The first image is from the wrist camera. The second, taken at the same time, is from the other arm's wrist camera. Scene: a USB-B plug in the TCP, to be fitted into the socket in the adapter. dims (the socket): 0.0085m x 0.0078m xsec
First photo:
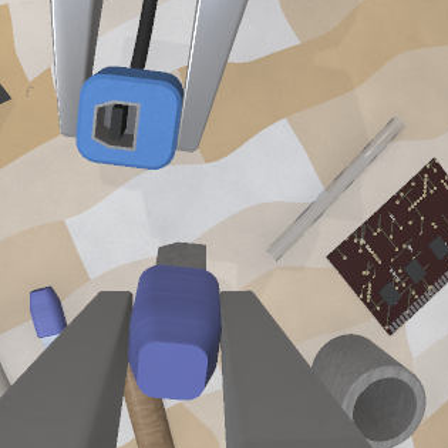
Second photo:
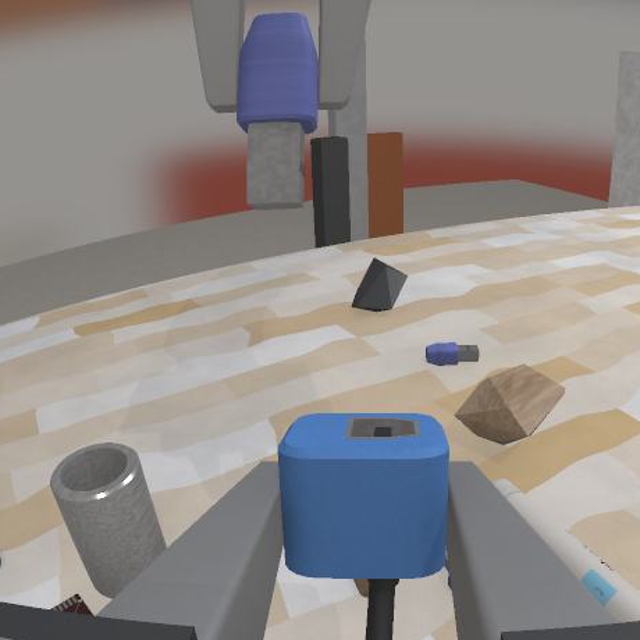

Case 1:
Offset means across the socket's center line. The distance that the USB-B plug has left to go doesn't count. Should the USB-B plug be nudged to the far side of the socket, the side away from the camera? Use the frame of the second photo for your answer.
No
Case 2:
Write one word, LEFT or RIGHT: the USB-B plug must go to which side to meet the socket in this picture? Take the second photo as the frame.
RIGHT
